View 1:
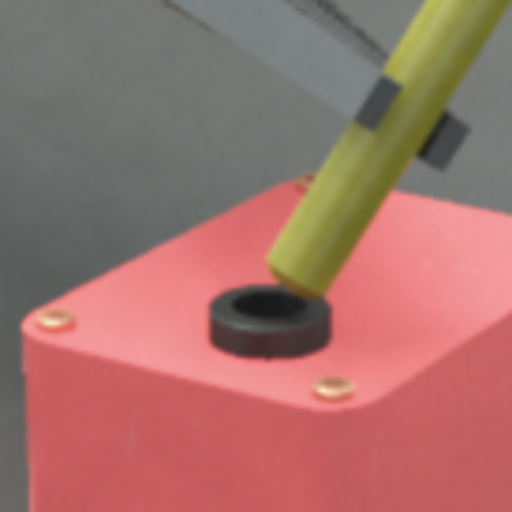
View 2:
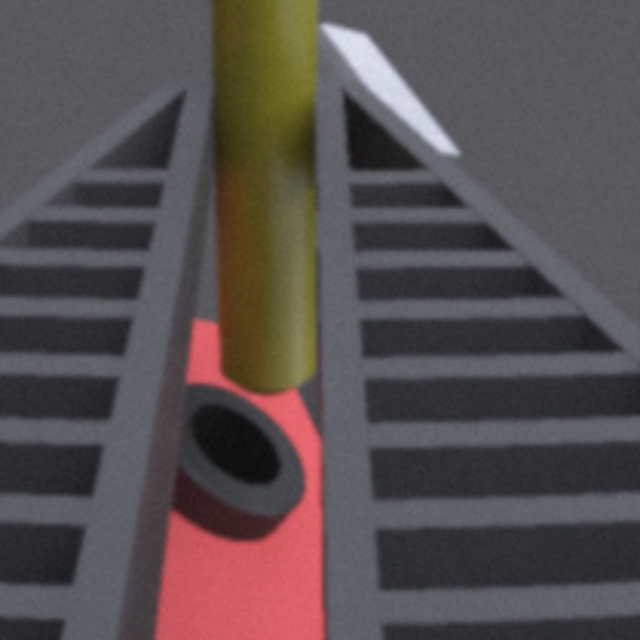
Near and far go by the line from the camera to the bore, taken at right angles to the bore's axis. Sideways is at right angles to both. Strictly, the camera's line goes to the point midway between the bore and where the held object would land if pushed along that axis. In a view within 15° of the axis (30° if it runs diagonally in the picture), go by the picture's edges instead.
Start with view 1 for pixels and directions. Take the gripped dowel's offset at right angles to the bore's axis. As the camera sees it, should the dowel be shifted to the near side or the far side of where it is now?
the far side
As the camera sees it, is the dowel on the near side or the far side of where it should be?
the near side
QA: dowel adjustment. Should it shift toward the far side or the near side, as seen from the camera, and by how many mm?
Far side, 5 mm
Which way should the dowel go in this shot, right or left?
It should go left.
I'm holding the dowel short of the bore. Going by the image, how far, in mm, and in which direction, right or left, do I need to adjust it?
3 mm, left
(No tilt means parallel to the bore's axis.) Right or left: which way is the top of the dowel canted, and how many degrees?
Right, 32 degrees
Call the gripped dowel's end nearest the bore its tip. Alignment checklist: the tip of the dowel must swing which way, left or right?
right
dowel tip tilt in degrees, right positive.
-32
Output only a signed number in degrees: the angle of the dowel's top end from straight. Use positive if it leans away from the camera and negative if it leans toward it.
13
